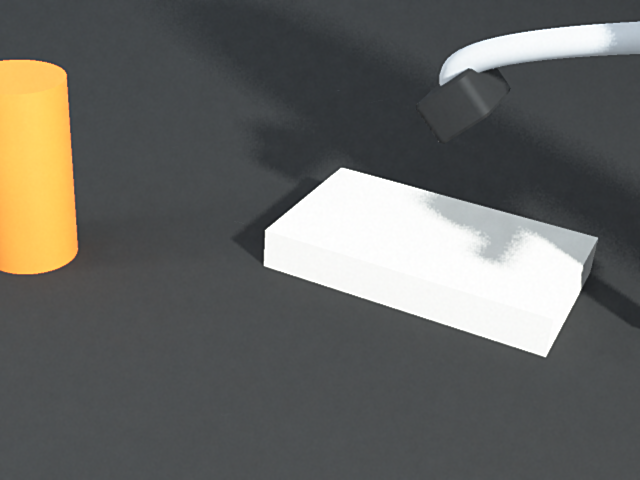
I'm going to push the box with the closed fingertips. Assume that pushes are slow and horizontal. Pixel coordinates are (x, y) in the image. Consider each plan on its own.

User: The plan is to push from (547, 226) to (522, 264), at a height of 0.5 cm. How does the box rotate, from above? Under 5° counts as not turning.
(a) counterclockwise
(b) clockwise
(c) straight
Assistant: b

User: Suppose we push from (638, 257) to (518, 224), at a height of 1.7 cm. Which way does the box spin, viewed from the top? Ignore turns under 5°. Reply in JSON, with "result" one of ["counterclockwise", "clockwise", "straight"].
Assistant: {"result": "counterclockwise"}

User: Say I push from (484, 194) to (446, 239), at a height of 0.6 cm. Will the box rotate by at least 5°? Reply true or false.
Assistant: false

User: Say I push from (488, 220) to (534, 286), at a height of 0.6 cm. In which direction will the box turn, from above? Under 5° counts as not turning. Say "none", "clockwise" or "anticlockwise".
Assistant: clockwise

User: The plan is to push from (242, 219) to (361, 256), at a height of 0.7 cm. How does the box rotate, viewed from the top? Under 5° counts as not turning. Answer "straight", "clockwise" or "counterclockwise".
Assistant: counterclockwise

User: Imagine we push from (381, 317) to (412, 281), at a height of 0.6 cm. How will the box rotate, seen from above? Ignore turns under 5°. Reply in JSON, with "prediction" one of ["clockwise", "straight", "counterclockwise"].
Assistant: {"prediction": "straight"}

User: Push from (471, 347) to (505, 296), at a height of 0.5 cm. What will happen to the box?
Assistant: It slides, and turns counterclockwise by about 20° (seen from above).
